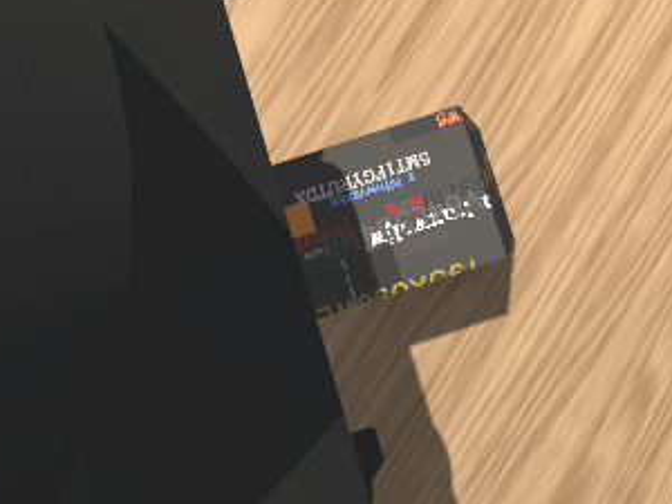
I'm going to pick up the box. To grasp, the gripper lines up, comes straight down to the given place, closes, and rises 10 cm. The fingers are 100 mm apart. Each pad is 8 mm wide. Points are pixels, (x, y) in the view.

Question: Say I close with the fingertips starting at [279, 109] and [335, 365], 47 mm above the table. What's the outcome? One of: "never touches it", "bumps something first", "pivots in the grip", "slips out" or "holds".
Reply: holds
